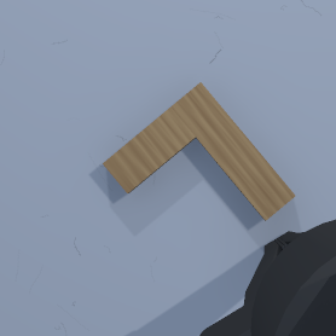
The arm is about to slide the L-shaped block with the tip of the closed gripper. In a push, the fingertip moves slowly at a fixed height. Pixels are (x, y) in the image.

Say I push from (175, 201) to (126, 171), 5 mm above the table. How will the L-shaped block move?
It slides, and turns clockwise by about 15° (seen from above).
